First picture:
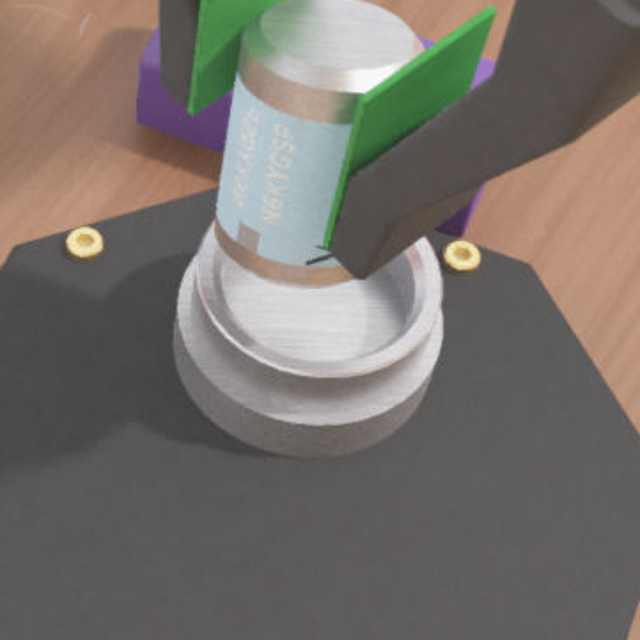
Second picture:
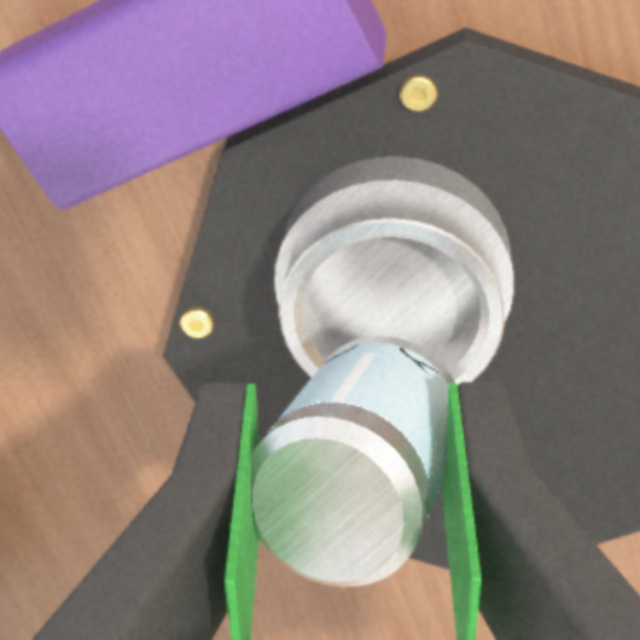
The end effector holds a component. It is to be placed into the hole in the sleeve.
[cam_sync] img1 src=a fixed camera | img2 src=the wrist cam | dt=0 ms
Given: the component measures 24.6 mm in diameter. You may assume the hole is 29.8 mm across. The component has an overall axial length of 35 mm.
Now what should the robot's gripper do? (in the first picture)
Tilt the component's back end 18° toward the camera, pivoting on its leading end. Shift the component 4.2 mm right and 6.3 mm away from the camera. Then push it straight in.
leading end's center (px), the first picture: (296, 247)
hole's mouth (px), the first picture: (319, 274)
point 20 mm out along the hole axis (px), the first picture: (339, 189)
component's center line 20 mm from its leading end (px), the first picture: (319, 127)
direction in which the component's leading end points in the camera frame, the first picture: [-0.07, 0.75, 0.65]
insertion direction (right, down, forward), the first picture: [-0.02, 0.52, 0.85]
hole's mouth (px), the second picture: (391, 319)
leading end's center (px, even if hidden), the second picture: (390, 404)
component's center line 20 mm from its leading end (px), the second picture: (356, 460)
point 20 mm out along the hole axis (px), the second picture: (385, 392)
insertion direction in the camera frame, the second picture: [0.06, -0.48, 0.87]
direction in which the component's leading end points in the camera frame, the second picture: [0.26, -0.25, 0.93]
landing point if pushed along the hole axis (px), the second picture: (393, 356)
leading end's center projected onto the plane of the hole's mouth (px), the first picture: (284, 301)
